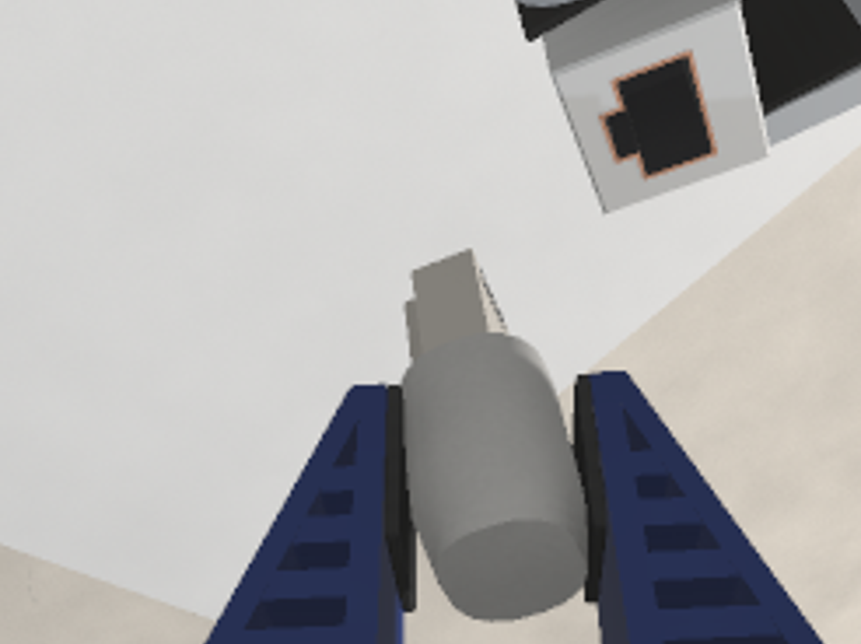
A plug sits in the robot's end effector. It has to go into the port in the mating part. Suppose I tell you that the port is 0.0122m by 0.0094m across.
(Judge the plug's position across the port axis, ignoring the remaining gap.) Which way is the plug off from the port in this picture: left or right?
left

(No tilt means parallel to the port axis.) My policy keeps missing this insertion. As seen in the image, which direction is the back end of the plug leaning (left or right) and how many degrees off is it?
Right, 5 degrees

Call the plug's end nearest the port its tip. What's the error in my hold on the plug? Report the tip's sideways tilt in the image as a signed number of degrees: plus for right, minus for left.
-5°

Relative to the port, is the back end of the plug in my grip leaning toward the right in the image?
Yes

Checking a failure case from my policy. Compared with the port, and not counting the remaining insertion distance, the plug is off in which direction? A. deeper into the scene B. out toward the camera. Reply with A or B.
A

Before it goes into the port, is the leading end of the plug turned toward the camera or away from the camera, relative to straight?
away

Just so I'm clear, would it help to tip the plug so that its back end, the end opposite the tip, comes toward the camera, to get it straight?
No
